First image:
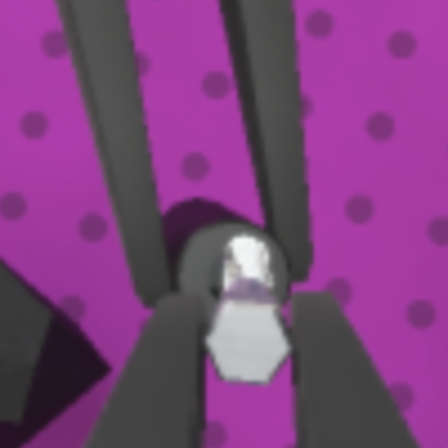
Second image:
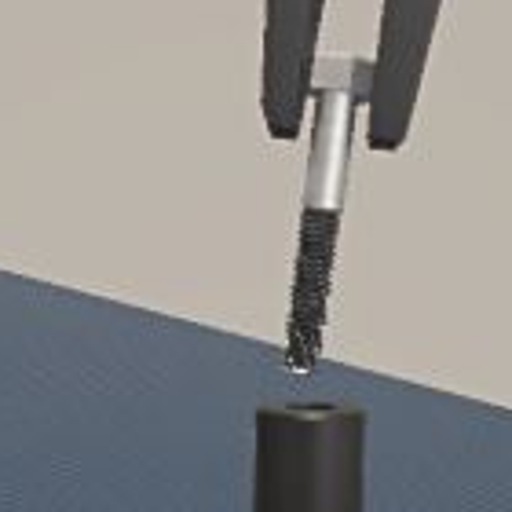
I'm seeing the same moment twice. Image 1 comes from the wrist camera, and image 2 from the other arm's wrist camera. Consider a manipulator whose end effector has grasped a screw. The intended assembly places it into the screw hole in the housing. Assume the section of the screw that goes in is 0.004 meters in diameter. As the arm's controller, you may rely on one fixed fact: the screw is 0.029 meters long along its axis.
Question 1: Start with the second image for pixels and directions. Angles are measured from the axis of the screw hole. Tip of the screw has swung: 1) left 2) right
1
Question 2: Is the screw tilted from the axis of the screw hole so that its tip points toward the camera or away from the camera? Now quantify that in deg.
8° toward
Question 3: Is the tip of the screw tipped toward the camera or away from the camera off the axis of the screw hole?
toward
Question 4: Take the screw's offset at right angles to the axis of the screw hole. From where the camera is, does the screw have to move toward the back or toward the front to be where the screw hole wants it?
back
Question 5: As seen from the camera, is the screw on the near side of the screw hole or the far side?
near
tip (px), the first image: (246, 257)
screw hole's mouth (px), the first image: (234, 278)
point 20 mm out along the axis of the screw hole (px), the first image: (254, 296)
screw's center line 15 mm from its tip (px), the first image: (247, 299)
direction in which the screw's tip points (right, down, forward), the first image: [0.01, -0.17, 0.99]
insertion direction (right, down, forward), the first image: [-0.07, -0.01, 1.00]
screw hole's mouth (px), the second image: (310, 406)
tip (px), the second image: (299, 374)
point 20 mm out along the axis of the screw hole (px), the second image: (317, 189)
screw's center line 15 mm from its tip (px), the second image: (321, 211)
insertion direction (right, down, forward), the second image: [-0.03, 0.99, 0.15]
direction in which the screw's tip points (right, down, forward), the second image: [-0.13, 0.99, 0.00]
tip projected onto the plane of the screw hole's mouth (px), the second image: (298, 409)
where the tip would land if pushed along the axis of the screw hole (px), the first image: (243, 255)
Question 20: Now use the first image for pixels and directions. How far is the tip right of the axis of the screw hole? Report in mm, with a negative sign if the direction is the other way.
0.8
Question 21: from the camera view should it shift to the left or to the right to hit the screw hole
to the left
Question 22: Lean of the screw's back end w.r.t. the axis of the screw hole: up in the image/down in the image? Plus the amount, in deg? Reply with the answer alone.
9° down
